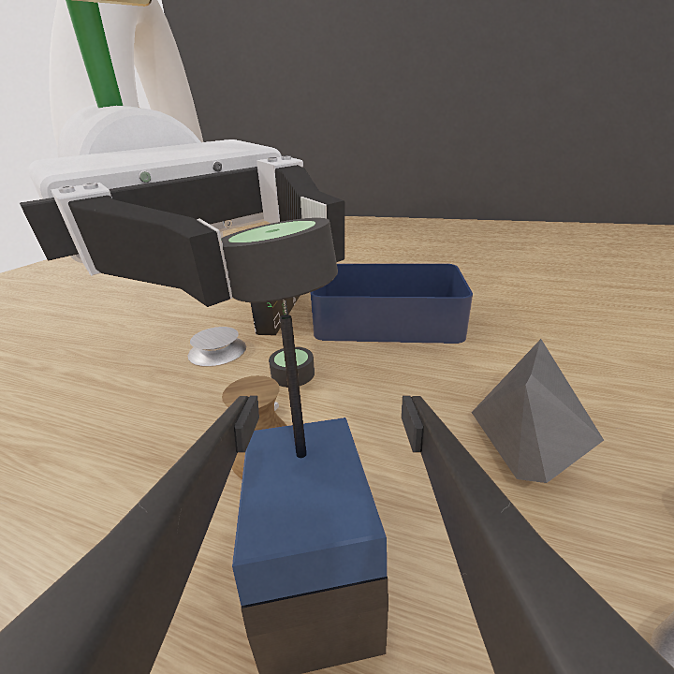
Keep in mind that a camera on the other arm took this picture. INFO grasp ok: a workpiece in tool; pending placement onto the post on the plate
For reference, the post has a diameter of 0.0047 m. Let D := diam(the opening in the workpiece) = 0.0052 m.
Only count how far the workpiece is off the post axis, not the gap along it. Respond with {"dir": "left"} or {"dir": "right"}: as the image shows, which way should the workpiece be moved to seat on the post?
{"dir": "left"}
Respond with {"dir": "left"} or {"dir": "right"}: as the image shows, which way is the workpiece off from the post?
{"dir": "right"}
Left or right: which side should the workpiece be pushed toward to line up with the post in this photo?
left
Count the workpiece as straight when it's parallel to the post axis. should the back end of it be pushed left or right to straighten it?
right
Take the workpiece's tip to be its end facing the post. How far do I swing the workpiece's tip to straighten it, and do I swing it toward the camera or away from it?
5°, toward the camera
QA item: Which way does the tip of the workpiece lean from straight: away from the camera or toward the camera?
The tip leans 5° away from the camera.
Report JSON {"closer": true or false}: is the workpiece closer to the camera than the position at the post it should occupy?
{"closer": true}
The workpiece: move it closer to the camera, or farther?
Farther
